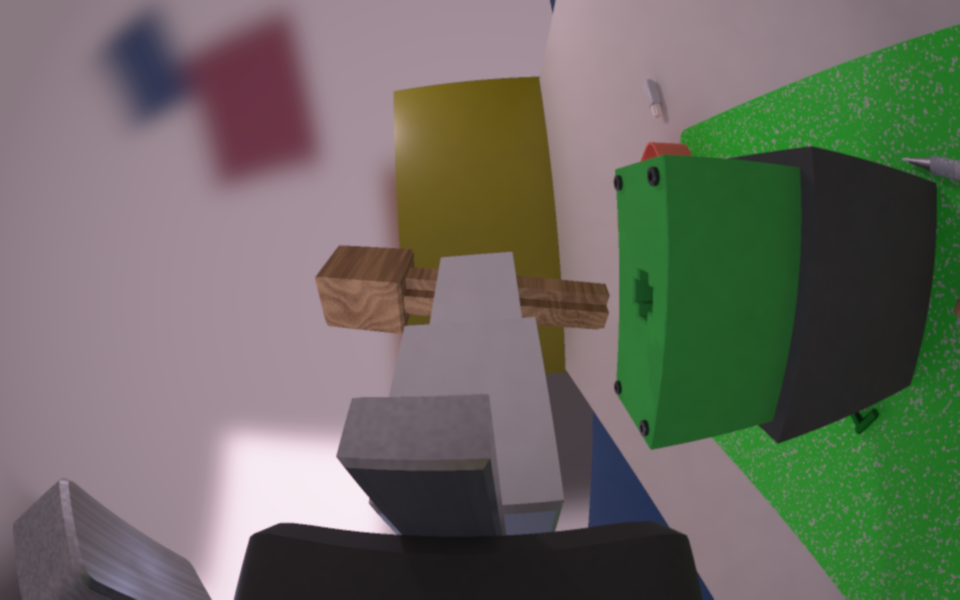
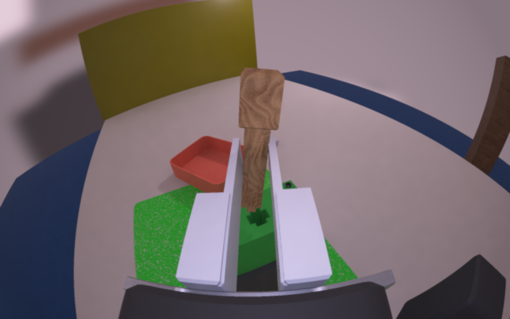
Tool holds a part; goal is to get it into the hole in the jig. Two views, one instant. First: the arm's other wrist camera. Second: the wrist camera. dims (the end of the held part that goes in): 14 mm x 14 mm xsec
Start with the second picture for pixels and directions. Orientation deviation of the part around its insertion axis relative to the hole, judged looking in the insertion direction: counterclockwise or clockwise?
clockwise

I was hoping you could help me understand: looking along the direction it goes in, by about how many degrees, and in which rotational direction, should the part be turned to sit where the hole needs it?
23° counterclockwise

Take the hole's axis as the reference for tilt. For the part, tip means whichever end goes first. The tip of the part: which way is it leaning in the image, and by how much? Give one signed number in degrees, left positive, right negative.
9°

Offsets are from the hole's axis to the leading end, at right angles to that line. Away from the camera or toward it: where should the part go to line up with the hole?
Toward it

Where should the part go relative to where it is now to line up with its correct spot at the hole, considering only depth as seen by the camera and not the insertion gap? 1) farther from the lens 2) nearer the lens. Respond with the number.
2

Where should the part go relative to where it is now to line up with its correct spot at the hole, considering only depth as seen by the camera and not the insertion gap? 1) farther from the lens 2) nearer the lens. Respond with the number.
2

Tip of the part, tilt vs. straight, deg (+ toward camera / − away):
3°

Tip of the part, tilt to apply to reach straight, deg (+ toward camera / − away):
-3°

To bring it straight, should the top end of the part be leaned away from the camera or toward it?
Lean it 3 degrees toward the camera.

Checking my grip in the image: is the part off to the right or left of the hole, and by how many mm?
Left, 4.1 mm
